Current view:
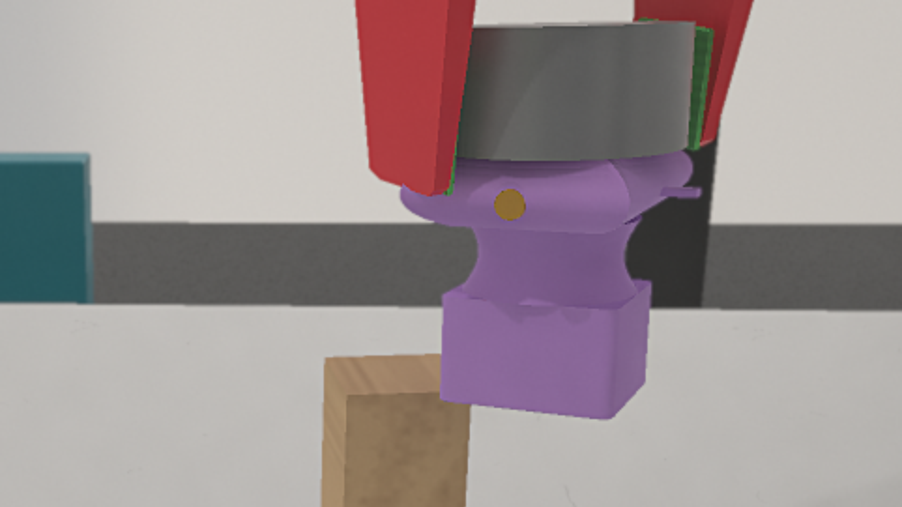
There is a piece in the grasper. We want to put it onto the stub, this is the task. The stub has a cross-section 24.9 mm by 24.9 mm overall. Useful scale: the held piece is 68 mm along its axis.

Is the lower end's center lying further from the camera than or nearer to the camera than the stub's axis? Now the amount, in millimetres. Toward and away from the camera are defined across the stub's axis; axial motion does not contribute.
17 mm nearer
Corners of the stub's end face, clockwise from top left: (324, 357), (440, 353), (472, 391), (346, 394)
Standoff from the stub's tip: 3 mm
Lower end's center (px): (543, 391)
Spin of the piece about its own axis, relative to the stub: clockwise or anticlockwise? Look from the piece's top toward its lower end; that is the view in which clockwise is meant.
Clockwise
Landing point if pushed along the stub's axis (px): (542, 408)
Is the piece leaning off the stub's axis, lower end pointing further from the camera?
No
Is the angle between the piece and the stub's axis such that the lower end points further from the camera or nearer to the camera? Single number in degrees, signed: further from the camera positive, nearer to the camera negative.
-4
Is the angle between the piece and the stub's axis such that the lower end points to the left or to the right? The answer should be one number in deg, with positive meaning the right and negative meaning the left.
1
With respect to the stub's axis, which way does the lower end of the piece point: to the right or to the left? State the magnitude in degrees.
1° right
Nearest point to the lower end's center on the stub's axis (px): (395, 357)
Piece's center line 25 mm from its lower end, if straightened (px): (552, 263)
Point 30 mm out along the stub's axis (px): (400, 230)
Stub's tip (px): (395, 373)
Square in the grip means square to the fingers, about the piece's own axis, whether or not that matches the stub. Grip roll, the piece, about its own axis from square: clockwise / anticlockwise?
Anticlockwise
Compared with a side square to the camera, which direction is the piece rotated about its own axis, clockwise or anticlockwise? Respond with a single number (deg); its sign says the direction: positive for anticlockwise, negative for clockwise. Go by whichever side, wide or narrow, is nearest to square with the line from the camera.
-14
